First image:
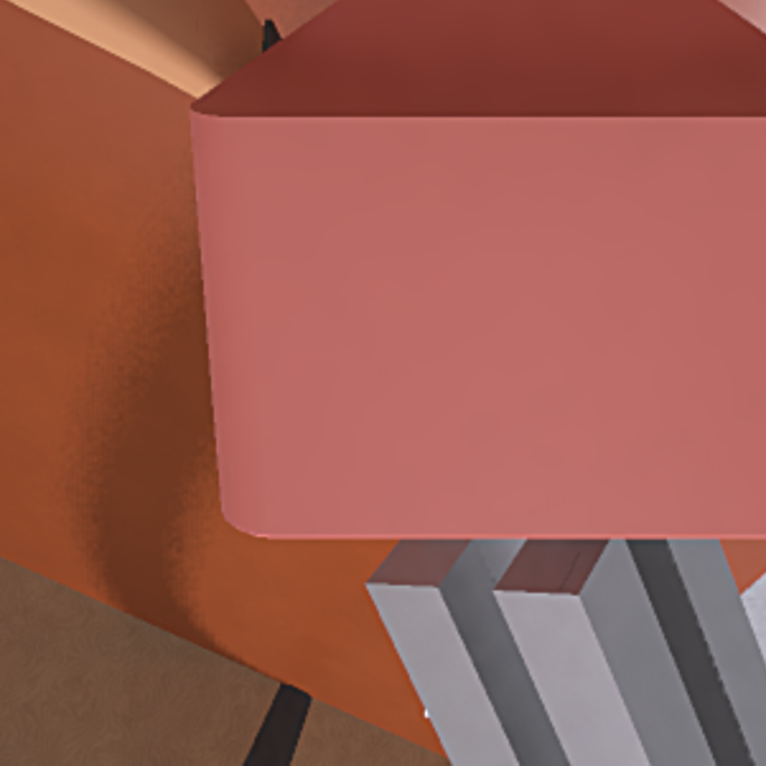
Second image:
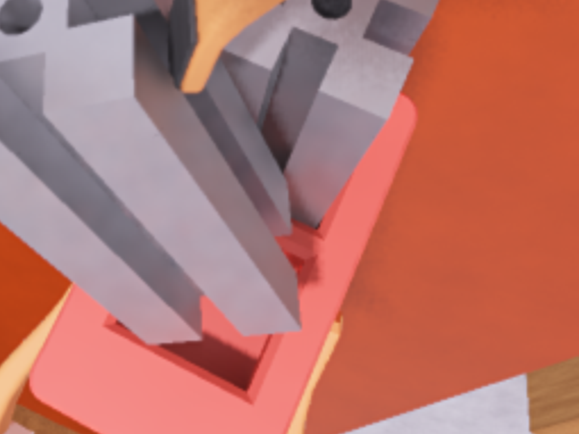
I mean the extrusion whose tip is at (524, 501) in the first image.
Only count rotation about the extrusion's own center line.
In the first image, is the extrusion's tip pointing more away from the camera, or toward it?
Toward
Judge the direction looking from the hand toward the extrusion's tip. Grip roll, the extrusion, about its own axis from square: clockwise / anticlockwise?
Clockwise
